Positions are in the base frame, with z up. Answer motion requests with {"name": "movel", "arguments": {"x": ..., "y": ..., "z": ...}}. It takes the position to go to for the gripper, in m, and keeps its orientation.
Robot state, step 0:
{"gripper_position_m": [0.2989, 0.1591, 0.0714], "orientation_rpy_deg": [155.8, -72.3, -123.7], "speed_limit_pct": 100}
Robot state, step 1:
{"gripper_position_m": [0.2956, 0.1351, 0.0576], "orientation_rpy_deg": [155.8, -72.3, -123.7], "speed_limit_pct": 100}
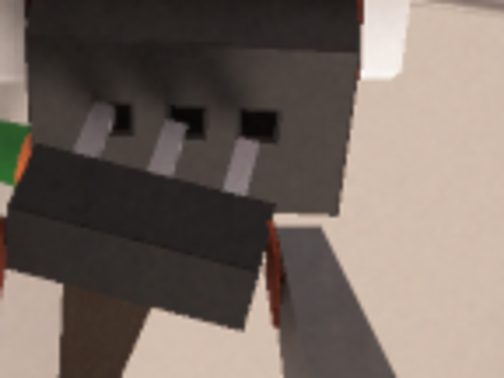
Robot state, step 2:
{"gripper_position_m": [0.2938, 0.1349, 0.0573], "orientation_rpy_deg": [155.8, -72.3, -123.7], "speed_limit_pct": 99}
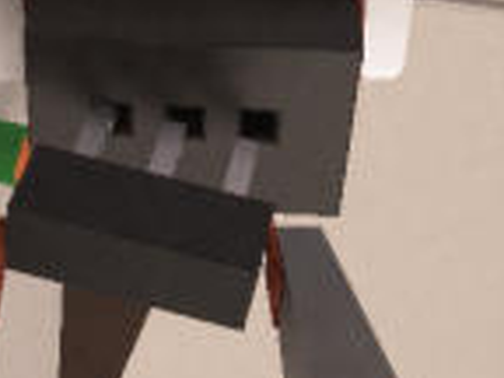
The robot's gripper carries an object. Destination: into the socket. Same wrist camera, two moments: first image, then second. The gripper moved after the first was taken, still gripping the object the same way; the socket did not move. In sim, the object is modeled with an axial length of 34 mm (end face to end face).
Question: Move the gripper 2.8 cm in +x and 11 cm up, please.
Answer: {"name": "movel", "arguments": {"x": 0.3218, "y": 0.1349, "z": 0.1673}}
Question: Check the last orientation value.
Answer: [155.8, -72.3, -123.7]
